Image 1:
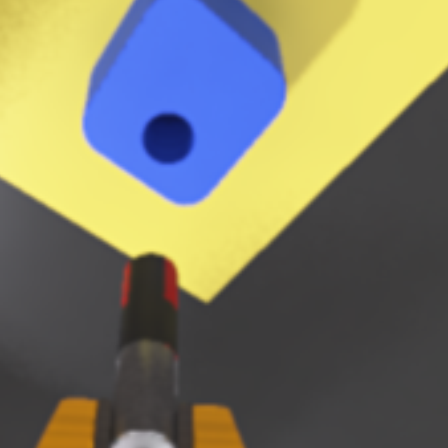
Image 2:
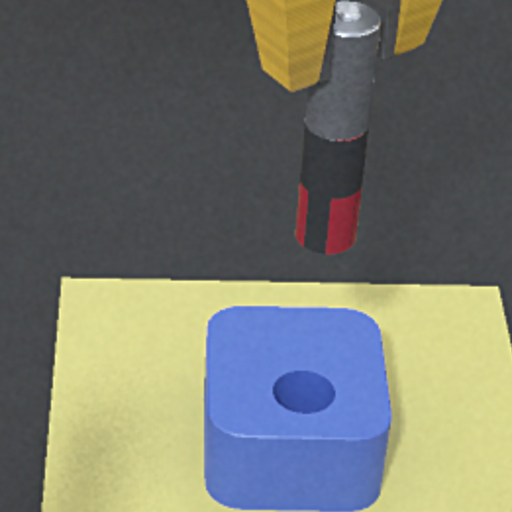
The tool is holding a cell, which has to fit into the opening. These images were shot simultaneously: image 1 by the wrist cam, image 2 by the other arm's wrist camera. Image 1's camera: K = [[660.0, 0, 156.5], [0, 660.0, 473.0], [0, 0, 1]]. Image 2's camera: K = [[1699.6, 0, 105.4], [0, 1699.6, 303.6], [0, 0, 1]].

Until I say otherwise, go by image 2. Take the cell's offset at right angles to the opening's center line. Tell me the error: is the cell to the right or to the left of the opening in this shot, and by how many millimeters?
To the right, 1.1 millimeters
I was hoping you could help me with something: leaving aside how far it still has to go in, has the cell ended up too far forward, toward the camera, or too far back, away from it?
forward
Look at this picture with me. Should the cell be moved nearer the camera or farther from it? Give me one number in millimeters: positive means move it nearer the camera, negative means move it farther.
-4.8 mm
